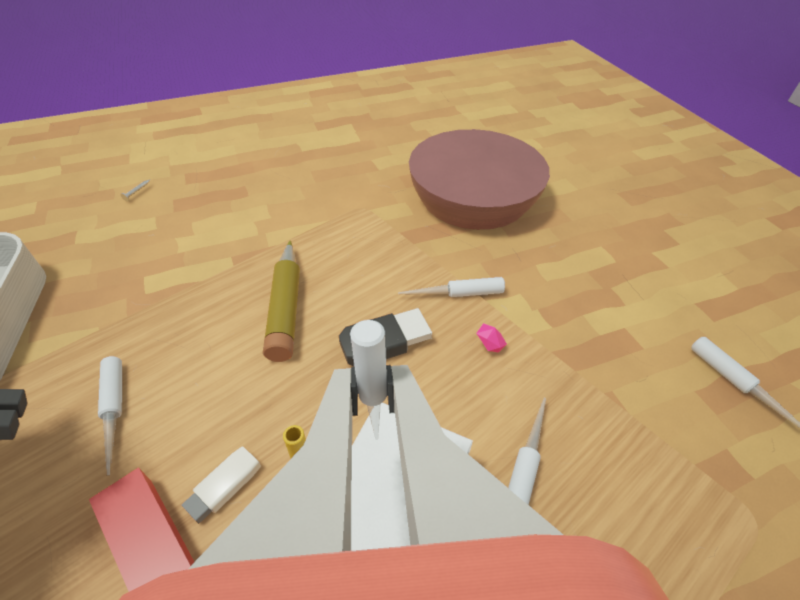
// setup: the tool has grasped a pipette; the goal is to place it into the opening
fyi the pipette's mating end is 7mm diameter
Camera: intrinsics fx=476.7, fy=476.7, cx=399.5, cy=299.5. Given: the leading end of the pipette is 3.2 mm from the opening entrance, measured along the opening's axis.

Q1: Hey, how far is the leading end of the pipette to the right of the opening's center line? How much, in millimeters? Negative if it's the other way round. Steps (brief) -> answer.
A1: Tip at (376, 438), opening at (293, 434)
Gap along the axis ≈ 3.2 mm
Pushed straight in, it lands at (376, 441)
Its miss has a component of 80.8 px right
Scale that way ≈ 2.19 px/mm
Offset = 80.8 / 2.19 = 36.9 mm
Answer: +36.9

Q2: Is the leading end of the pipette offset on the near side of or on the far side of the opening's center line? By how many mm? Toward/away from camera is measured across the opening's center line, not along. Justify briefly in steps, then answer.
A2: Tip at (376, 438), opening at (293, 434)
Gap along the axis ≈ 3.2 mm
Pushed straight in, it lands at (376, 441)
Its miss has a component of 27.0 px to the near side
Scale that way ≈ 1.98 px/mm
Offset = 27.0 / 1.98 = 13.6 mm
Answer: Near side, 13.6 mm

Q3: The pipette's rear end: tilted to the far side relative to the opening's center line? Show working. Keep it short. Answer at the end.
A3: If it were straight, the pipette would be seen about 26° from end-on
It's seen about 27° from end-on
Its rear end leans 27 - 26 = 1° to the far side, so its tip points to the near side
Answer: Yes

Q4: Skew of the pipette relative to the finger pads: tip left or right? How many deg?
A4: Right, 1°

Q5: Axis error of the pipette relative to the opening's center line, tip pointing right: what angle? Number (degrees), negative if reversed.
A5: +1
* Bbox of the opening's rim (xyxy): [285, 427, 301, 441]
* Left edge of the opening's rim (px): (285, 436)
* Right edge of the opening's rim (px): (301, 432)
